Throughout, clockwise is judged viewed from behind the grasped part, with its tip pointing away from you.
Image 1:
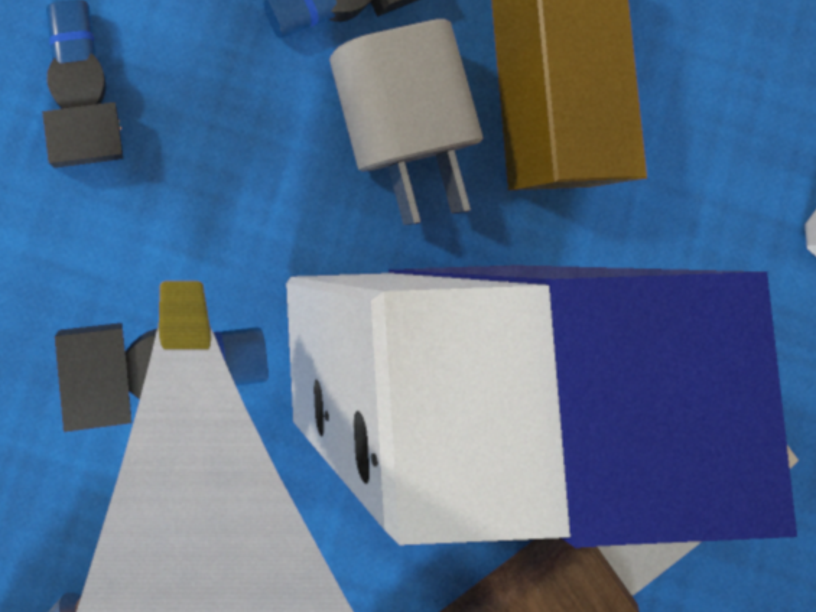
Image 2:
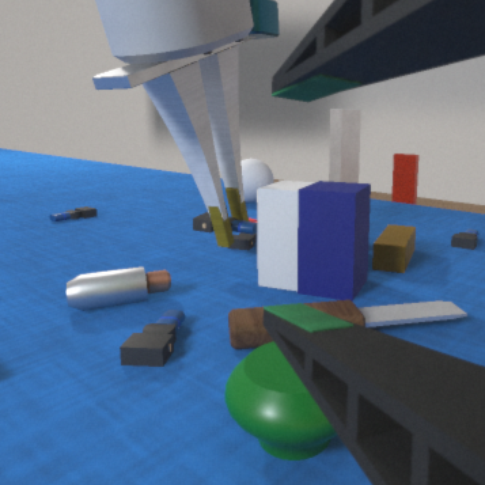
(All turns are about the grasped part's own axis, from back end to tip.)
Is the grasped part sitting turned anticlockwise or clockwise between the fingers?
anticlockwise
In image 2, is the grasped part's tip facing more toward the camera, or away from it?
toward
